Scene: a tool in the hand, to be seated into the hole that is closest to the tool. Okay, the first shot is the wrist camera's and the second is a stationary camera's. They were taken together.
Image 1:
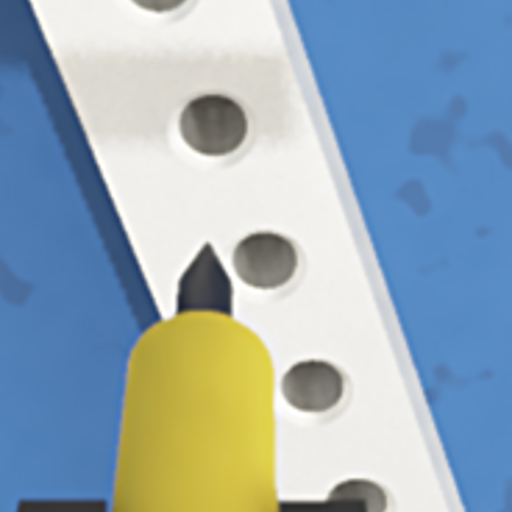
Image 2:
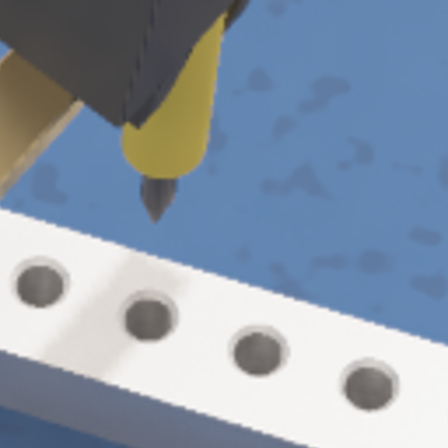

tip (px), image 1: [207, 244]
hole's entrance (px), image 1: [212, 130]
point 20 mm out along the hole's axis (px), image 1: [209, 216]
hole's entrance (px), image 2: [148, 316]
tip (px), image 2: [154, 221]
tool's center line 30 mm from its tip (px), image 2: [167, 113]
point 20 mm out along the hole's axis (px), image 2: [156, 251]
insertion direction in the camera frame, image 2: [0.03, 0.35, 0.94]
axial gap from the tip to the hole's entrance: 0.0277 m
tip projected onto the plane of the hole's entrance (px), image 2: [143, 313]
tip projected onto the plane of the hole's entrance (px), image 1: [212, 121]
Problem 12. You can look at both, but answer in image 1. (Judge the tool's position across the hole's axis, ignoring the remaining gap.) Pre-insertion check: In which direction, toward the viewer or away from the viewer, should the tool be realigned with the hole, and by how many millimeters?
Away from the viewer, 1.1 mm
